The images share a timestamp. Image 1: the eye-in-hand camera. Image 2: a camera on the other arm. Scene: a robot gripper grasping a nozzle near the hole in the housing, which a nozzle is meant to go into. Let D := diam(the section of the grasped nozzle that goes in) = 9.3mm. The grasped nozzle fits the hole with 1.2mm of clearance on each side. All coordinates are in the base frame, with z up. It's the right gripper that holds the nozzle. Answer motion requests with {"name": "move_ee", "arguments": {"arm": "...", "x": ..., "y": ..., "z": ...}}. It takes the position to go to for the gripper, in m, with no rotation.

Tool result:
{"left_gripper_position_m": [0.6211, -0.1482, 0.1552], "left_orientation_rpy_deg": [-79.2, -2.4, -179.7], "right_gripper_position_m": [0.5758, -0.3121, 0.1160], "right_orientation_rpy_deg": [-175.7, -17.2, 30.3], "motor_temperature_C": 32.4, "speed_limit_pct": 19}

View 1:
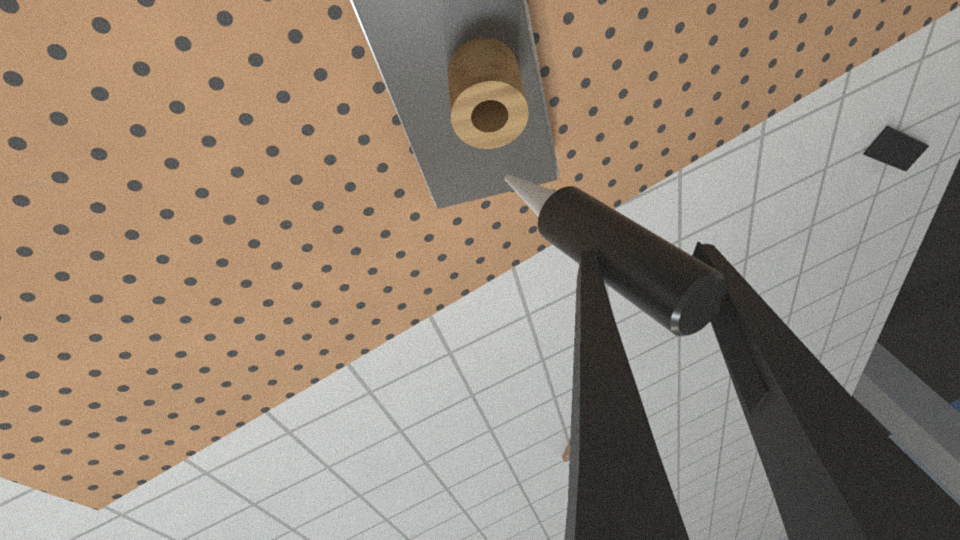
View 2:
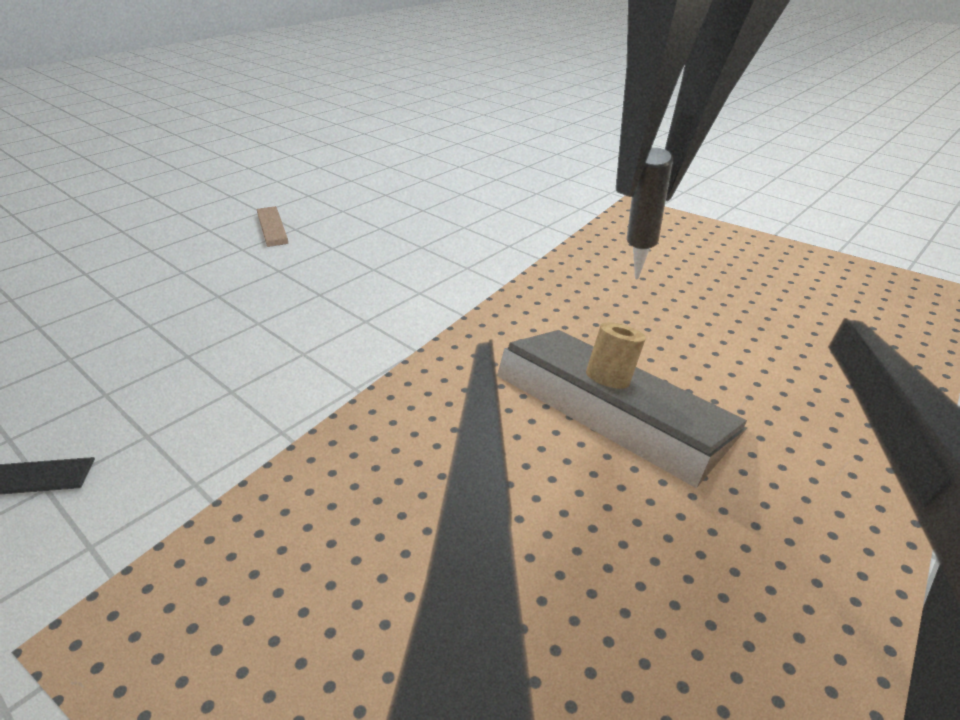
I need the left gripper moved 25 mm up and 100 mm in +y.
{"name": "move_ee", "arguments": {"arm": "left", "x": 0.6211, "y": -0.0482, "z": 0.1802}}
